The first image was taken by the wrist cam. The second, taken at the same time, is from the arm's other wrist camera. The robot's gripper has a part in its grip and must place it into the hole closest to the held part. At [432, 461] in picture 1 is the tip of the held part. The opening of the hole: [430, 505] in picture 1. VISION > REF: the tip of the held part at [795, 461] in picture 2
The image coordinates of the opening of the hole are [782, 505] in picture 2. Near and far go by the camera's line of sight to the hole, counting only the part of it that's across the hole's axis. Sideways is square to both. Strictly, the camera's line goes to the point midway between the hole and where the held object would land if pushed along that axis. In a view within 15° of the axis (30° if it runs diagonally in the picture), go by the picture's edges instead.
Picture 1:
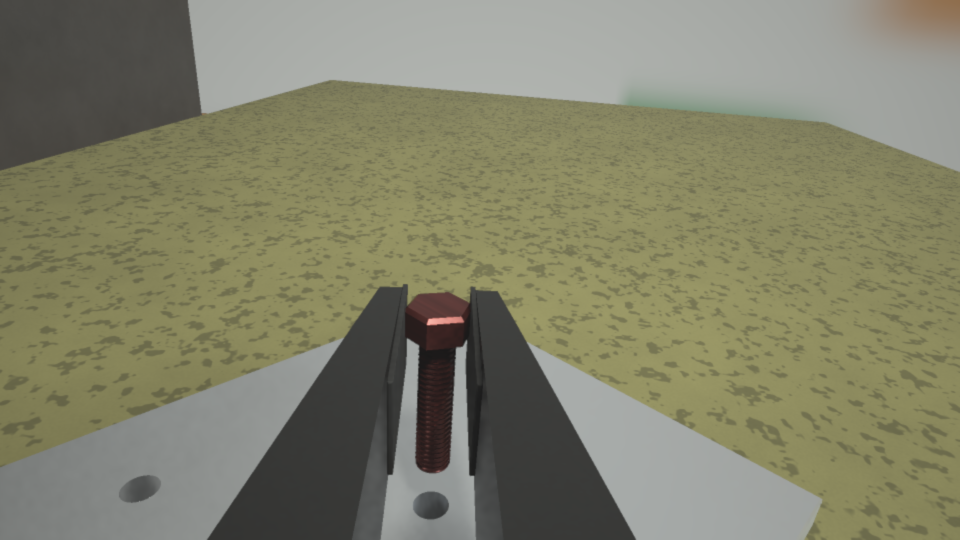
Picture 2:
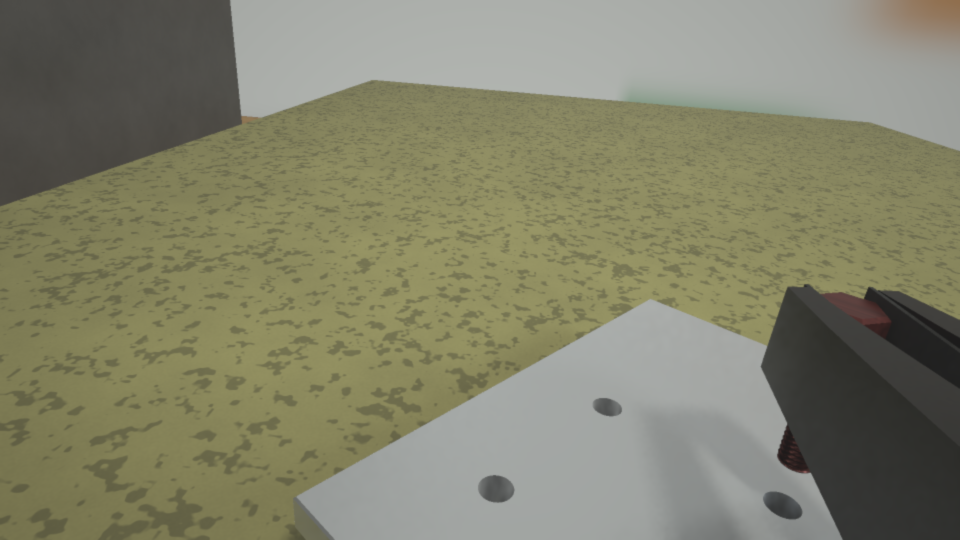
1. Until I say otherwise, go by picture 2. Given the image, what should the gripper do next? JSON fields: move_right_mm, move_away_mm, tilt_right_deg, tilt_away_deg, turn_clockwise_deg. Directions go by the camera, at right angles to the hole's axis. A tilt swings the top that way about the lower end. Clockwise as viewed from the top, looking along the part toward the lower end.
{"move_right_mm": 0.4, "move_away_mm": -0.5, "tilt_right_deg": 0, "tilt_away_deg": 0, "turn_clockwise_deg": 0}
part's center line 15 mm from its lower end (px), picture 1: [435, 387]
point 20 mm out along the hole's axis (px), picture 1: [434, 411]
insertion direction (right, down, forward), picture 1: [-0.07, 0.91, 0.40]
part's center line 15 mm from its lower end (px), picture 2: [821, 387]
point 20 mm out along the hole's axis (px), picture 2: [816, 411]
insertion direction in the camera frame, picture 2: [-0.07, 0.91, 0.40]
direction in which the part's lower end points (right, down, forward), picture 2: [-0.07, 0.92, 0.39]
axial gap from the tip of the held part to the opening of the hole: 9 mm
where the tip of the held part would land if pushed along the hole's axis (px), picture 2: [780, 502]
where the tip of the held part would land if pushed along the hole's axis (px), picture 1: [430, 502]
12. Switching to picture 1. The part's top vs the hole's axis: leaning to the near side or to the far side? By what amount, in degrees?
0°
